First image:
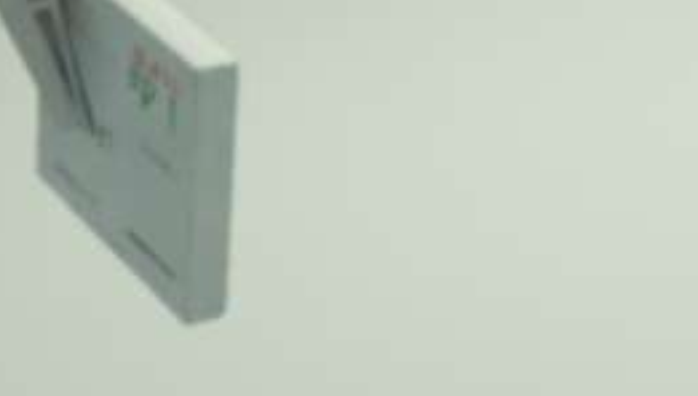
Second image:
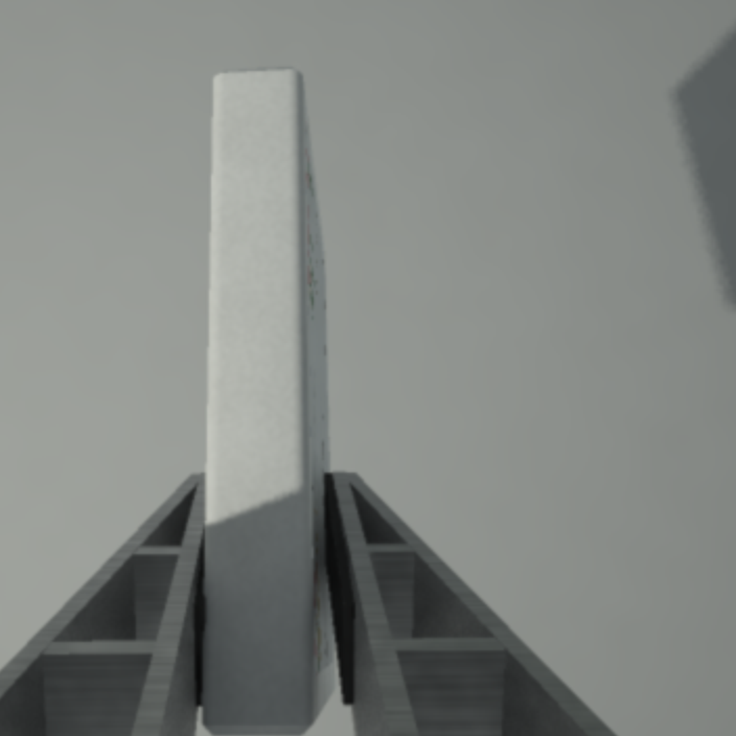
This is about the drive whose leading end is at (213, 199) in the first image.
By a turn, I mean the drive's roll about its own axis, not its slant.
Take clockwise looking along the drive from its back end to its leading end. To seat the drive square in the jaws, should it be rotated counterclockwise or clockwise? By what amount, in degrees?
6° clockwise
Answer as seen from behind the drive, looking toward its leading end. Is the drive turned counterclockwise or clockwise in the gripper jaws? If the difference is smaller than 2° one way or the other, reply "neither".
counterclockwise
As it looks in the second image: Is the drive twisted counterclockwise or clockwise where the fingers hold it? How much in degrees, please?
6° counterclockwise
